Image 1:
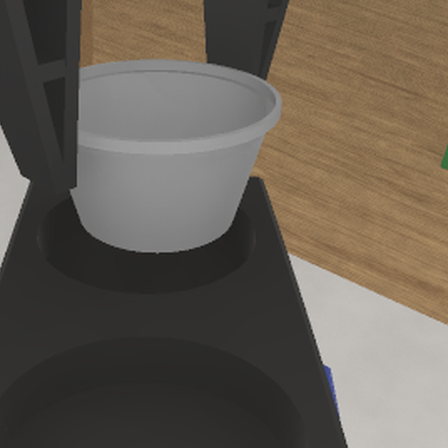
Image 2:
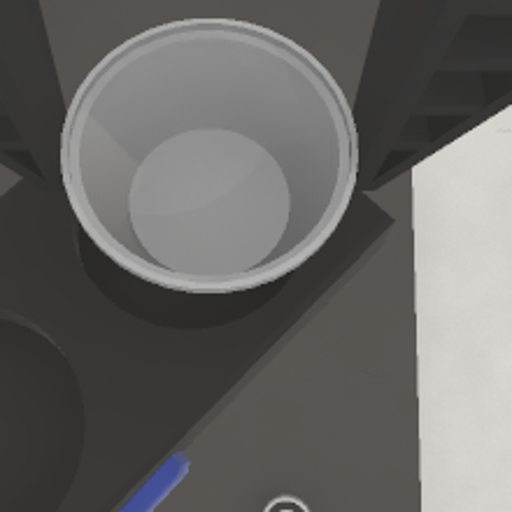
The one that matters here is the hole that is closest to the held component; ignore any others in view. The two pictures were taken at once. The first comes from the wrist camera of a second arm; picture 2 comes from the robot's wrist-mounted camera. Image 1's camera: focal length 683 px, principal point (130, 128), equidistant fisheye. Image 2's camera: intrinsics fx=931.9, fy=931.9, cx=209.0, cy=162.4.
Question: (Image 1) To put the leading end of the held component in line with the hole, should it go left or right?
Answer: left
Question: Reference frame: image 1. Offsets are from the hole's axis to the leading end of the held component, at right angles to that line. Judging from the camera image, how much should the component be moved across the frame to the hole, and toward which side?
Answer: 1.9 mm toward the left
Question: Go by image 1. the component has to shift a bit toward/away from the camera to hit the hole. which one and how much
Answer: toward, 2.8 mm
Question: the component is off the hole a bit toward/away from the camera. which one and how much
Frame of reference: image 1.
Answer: away, 2.8 mm
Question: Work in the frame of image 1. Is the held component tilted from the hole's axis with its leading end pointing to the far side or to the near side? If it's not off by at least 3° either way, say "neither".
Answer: neither
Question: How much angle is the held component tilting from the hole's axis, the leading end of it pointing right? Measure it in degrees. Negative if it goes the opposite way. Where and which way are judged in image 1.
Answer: 0
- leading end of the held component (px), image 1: (156, 211)
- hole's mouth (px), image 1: (146, 230)
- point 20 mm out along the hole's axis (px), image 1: (146, 133)
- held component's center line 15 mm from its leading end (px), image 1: (157, 140)
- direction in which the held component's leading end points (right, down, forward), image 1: [0.01, 0.93, 0.37]
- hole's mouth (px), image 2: (190, 211)
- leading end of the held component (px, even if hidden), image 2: (209, 203)
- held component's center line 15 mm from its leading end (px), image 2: (209, 168)
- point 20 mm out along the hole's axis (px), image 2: (188, 166)
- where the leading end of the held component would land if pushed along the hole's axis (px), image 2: (209, 208)
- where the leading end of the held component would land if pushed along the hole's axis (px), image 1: (156, 222)
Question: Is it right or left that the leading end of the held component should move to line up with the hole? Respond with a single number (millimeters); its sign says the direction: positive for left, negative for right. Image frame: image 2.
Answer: 3.3
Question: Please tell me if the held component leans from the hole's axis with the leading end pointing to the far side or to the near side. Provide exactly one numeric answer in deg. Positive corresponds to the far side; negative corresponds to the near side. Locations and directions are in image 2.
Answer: 0
